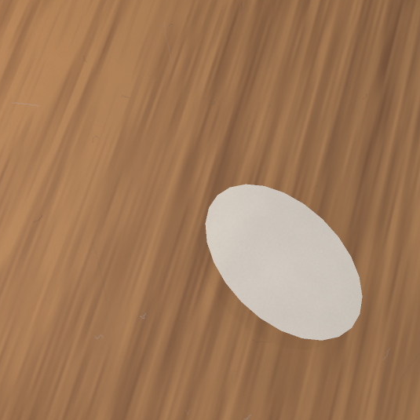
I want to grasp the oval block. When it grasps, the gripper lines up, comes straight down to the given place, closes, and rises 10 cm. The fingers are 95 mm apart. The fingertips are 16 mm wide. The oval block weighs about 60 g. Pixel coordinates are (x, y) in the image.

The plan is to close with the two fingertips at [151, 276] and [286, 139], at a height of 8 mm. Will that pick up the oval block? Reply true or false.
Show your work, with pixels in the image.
Way in: clear.
The fingers overlap it by 11 mm from their tips.
They meet a corner or a slope.
That's too steep for friction to hold.
Answer: false
